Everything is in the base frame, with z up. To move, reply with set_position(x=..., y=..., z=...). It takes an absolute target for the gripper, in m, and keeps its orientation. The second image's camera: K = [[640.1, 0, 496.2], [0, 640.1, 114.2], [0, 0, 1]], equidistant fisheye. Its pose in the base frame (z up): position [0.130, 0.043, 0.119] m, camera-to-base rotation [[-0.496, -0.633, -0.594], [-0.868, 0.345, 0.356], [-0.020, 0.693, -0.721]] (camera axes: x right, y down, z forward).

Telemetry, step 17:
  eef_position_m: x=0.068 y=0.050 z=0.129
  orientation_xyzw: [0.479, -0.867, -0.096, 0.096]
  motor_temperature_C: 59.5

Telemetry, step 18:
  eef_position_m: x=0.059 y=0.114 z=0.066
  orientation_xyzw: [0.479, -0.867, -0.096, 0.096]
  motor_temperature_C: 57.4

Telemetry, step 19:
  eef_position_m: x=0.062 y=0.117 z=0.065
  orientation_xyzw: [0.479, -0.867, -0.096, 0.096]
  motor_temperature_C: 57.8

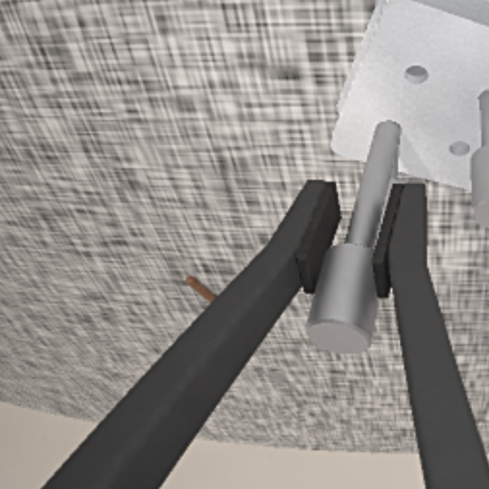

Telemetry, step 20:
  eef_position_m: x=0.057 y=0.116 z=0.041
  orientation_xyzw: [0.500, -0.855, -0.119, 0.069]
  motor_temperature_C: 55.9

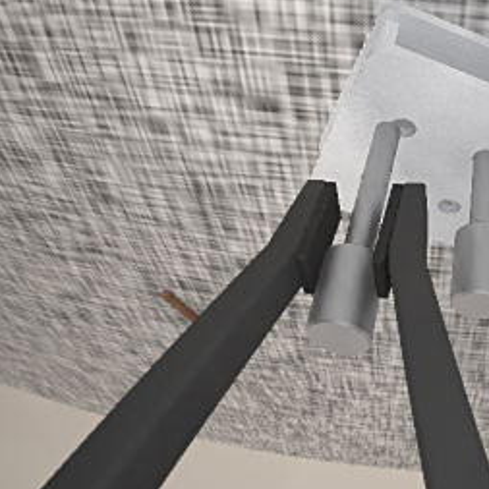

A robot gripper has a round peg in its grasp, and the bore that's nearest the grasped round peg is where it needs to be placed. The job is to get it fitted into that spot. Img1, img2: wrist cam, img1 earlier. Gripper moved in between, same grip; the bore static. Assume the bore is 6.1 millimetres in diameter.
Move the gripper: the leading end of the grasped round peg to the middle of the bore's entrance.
set_position(x=0.055, y=0.113, z=0.041)
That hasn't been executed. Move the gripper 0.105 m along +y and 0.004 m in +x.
set_position(x=0.061, y=0.221, z=0.041)
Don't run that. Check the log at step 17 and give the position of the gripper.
x=0.068 y=0.050 z=0.129
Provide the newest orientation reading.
[0.500, -0.855, -0.119, 0.069]
